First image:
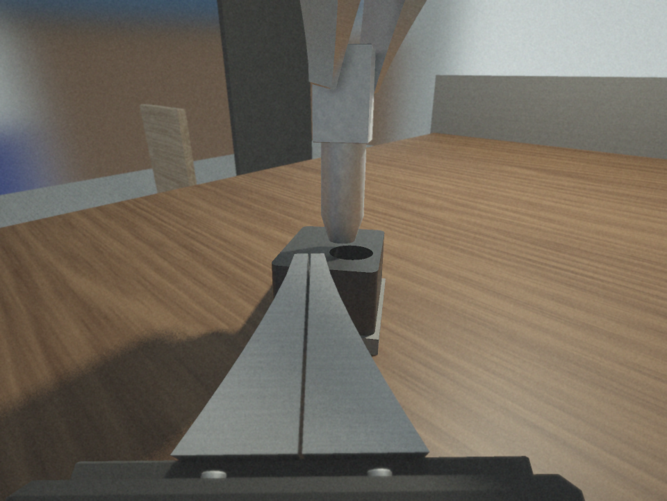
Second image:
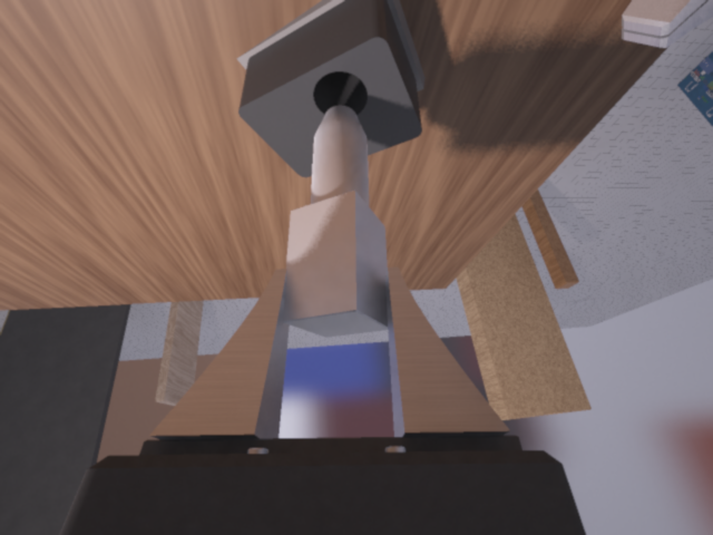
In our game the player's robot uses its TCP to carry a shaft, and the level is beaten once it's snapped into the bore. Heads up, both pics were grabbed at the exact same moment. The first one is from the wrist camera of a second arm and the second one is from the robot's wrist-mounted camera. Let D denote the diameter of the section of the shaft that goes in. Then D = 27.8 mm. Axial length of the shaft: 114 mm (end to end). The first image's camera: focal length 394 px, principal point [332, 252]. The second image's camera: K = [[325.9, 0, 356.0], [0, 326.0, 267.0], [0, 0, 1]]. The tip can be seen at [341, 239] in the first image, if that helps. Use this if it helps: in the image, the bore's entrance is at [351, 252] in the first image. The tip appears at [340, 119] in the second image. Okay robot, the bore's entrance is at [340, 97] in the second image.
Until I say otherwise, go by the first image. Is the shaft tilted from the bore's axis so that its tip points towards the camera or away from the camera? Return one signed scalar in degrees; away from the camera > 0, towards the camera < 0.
0.0
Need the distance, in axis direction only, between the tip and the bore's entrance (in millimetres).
7.3 mm
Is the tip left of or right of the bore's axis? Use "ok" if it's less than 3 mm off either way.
Left
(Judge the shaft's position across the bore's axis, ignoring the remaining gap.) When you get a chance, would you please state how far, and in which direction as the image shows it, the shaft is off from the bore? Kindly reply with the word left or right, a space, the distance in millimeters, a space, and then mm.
left 6.4 mm
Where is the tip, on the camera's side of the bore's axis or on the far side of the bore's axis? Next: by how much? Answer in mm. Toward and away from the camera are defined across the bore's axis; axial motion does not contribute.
Far side, 4.5 mm
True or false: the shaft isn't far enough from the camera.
False
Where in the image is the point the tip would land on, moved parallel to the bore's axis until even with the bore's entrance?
[341, 249]
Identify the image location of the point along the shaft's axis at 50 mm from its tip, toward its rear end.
[343, 163]
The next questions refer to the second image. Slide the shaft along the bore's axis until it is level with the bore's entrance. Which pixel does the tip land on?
[341, 109]
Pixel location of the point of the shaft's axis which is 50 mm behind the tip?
[340, 195]
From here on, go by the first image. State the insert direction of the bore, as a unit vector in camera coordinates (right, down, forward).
[-0.01, 0.94, 0.34]
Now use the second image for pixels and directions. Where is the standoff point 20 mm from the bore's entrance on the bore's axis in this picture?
[340, 125]
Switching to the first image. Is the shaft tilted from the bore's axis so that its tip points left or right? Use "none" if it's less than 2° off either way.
none
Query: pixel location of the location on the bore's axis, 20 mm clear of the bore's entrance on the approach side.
[352, 223]
